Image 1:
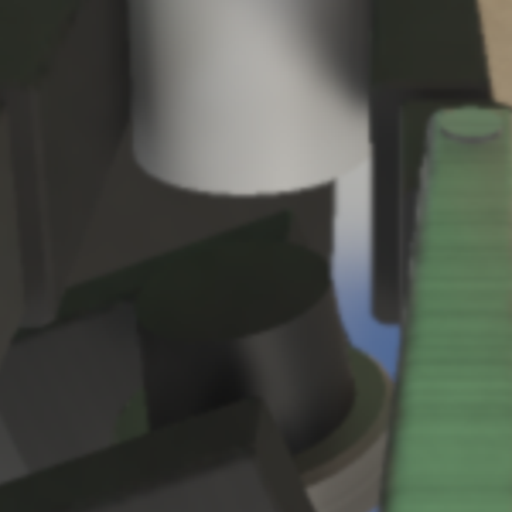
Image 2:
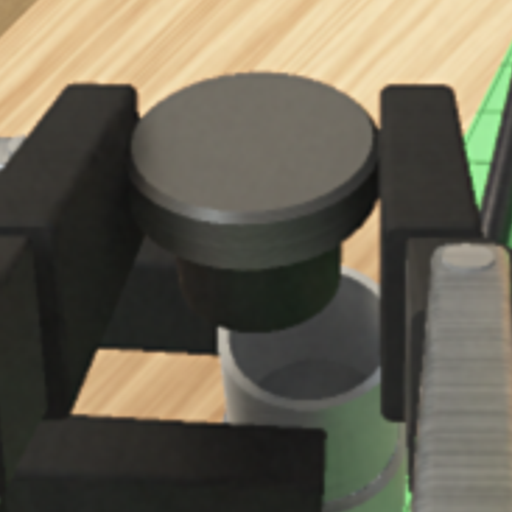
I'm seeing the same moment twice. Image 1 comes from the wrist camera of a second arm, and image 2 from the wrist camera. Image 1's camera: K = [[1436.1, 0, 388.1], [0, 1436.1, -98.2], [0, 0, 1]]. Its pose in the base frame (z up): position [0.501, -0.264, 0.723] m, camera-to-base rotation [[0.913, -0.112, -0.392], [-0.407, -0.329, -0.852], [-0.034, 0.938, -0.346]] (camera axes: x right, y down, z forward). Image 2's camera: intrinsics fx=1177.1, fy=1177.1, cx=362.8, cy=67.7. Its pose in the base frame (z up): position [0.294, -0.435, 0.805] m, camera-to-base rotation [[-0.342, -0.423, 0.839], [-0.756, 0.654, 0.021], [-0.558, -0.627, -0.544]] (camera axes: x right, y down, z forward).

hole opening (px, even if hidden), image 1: x=255, y=142
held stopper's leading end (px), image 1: x=233, y=288
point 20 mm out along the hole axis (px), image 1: x=259, y=307
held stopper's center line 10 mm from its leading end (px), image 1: x=247, y=370
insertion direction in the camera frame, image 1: [0.00, -0.97, -0.23]
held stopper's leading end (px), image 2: x=261, y=275
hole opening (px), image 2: x=309, y=331
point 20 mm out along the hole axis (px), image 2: x=305, y=235
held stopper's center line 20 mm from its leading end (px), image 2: x=254, y=155
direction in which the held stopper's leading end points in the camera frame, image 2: [0.00, 0.85, 0.53]
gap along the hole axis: 14.3 mm
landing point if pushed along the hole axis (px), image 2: x=266, y=342
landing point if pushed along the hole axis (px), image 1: x=230, y=165
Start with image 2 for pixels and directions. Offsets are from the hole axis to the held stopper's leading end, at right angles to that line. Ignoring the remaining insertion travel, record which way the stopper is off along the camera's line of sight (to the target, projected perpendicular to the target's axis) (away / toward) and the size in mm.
Toward, 1.4 mm
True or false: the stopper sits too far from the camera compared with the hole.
False
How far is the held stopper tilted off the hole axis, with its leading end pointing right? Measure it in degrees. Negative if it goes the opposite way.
-1
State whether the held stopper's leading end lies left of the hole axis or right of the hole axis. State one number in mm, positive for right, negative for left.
-6.2
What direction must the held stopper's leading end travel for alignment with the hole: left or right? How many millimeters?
right, 6.2 mm
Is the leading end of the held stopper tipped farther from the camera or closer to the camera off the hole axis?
closer
